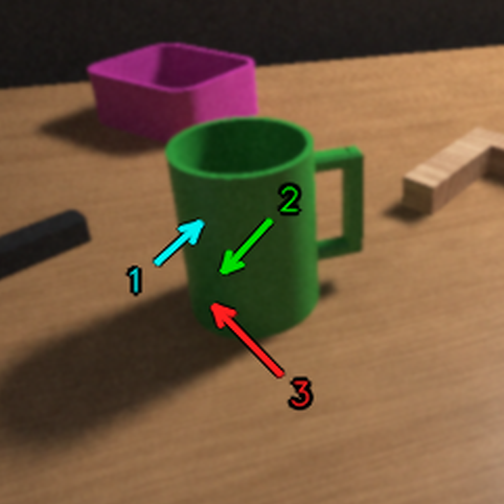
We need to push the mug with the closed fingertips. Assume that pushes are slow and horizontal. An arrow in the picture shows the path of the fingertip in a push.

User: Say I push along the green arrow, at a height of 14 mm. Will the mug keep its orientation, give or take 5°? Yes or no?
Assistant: No
